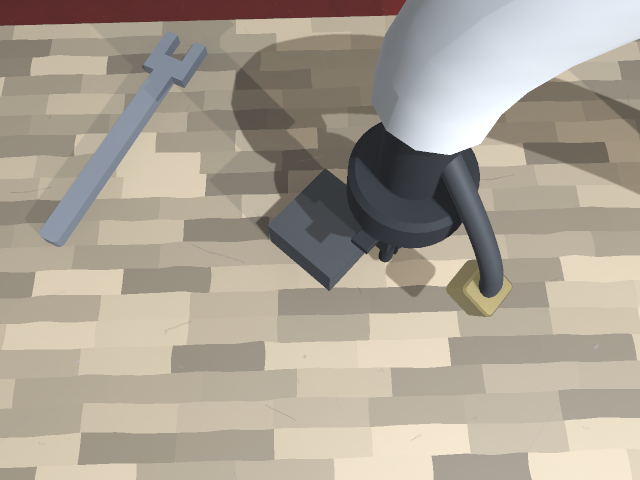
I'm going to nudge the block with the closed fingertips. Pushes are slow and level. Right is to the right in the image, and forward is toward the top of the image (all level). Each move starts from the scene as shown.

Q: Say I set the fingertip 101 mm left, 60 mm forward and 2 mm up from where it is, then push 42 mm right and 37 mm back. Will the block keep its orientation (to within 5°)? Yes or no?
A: Yes

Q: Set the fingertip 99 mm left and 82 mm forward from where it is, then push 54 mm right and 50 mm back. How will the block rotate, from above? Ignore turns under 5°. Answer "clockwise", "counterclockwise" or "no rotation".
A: clockwise

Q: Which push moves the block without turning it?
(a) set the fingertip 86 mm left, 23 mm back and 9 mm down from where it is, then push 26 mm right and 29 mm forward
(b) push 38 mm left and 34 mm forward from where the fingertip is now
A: (a)

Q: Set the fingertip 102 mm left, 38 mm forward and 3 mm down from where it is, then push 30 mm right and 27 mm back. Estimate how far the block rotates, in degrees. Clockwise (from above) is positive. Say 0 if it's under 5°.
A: -12

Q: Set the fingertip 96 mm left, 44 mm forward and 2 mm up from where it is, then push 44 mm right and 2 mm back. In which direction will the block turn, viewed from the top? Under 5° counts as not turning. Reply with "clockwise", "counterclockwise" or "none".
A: clockwise

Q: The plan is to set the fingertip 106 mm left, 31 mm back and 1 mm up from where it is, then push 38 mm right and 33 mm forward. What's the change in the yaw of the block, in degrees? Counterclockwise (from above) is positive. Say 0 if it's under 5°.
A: 0

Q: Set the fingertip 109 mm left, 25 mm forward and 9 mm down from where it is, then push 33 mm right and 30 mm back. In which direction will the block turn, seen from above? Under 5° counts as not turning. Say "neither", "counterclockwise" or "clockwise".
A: counterclockwise

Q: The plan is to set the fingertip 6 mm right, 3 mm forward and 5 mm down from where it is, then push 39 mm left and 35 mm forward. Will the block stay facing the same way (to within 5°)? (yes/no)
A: no

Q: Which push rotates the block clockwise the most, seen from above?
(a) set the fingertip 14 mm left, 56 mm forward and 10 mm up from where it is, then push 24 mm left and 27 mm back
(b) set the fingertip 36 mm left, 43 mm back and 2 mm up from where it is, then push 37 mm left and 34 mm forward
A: (b)
